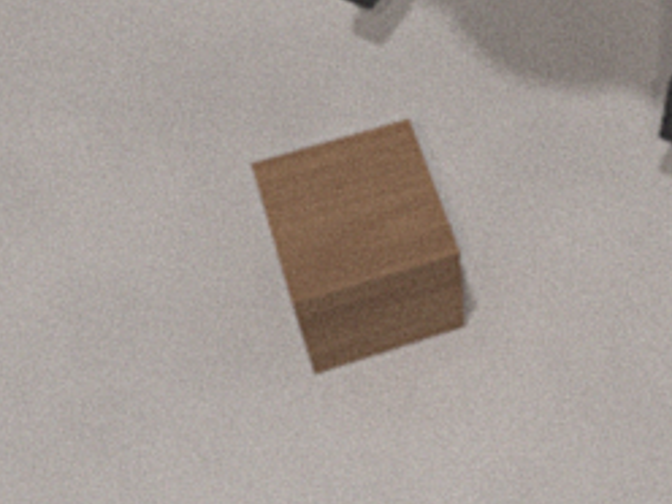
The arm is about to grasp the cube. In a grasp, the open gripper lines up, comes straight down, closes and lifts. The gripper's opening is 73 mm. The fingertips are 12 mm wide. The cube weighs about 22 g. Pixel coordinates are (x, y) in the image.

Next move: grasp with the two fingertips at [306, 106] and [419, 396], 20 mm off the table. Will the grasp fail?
No.
